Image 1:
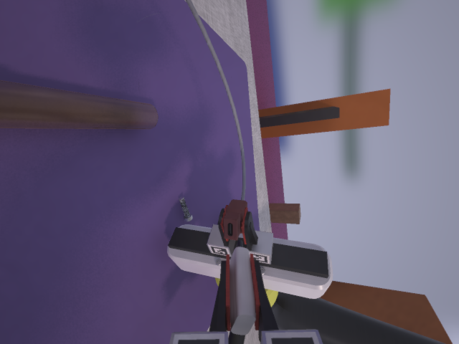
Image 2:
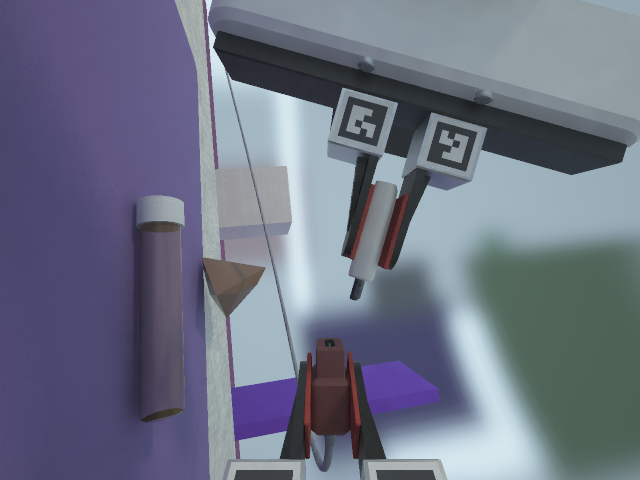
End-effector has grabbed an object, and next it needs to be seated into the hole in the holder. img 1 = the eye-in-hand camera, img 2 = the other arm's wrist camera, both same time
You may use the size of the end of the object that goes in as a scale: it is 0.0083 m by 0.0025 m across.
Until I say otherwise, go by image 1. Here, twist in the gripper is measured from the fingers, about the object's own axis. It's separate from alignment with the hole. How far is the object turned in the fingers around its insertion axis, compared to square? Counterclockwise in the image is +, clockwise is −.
-18°
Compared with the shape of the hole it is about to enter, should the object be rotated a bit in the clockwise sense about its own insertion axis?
No
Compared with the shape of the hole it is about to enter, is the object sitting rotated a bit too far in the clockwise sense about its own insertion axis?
Yes
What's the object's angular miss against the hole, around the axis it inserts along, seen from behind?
18 degrees clockwise
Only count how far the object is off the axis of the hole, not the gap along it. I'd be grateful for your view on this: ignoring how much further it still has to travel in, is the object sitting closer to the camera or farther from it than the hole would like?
closer
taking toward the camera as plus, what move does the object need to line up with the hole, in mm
-3.6 mm
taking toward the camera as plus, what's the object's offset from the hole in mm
+3.6 mm
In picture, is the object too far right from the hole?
Yes
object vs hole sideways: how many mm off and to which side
7.5 mm, right
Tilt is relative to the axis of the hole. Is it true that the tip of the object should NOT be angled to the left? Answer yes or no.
yes
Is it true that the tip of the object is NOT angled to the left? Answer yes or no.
no
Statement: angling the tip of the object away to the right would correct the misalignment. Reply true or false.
true
